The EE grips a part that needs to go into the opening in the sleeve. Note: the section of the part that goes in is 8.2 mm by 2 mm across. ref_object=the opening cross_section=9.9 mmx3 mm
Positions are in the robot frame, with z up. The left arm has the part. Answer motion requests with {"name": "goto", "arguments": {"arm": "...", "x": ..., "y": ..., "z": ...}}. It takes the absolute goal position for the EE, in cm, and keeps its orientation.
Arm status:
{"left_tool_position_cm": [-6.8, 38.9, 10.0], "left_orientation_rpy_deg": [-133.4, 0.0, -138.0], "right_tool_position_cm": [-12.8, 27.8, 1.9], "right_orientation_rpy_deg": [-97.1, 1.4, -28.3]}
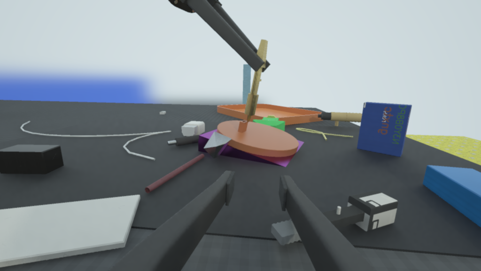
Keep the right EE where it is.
{"name": "goto", "arguments": {"arm": "right", "x": -12.8, "y": 27.8, "z": 1.9}}
